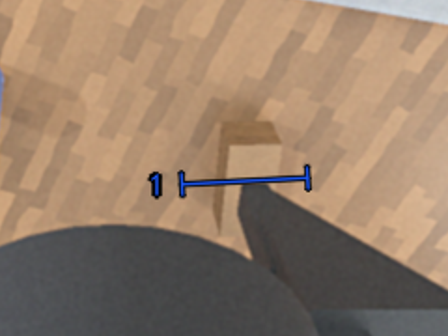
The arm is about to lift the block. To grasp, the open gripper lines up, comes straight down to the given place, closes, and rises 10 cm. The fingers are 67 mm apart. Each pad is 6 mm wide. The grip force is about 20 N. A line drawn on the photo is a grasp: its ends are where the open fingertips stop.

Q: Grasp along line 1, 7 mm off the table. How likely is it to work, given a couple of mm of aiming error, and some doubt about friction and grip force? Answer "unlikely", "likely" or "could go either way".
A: likely
